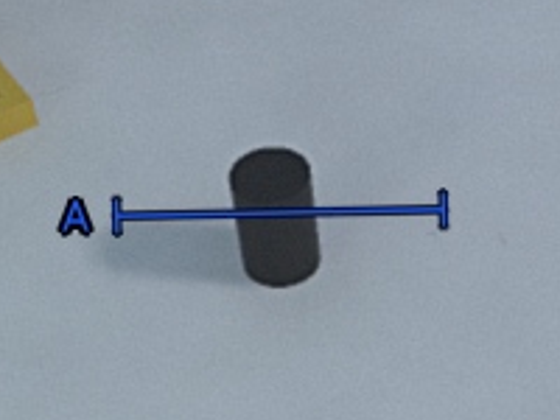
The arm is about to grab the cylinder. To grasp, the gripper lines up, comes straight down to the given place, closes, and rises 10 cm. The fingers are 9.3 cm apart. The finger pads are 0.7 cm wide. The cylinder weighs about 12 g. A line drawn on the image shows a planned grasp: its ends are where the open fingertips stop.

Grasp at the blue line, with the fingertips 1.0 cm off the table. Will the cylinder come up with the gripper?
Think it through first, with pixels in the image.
Open fingertips: (116, 216) and (443, 209)
Way in: clear.
The fingers overlap it by 2.3 cm from their tips.
Width at the pads: 2.1 cm
Once gripped, the pads press on it about 5° from head-on.
Weight: about 12 g
Center of mass: (276, 218), 0.9 cm horizontally from the middle of where it's gripped
The pads can hold that.
Answer: Yes
